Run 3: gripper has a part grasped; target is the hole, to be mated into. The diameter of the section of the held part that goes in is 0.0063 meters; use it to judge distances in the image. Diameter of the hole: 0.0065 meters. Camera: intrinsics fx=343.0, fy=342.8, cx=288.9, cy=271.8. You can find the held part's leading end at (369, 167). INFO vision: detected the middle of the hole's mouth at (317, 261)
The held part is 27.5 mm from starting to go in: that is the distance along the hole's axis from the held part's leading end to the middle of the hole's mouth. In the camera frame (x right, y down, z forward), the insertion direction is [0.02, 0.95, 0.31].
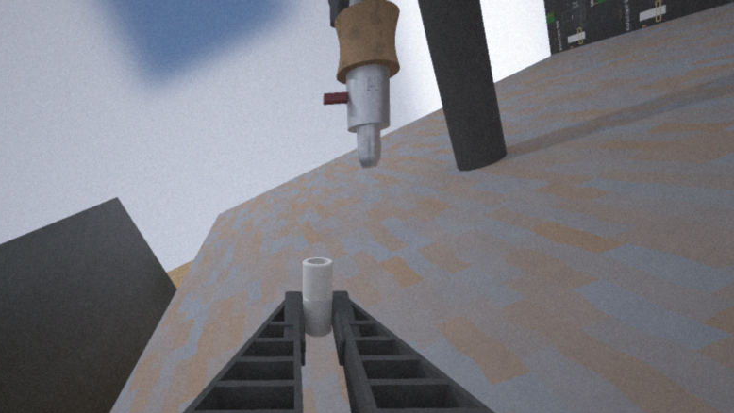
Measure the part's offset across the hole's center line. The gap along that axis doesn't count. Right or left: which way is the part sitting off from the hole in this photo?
right
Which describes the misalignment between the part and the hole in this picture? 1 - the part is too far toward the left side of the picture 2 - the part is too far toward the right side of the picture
2
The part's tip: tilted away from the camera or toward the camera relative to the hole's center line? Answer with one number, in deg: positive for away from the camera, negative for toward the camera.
-8
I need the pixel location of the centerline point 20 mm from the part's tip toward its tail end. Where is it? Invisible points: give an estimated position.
(367, 88)
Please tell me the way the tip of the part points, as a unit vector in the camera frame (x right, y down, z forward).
[0.06, 0.99, 0.16]
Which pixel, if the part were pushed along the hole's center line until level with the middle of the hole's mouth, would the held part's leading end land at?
(364, 263)
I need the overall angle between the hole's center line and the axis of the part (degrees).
9
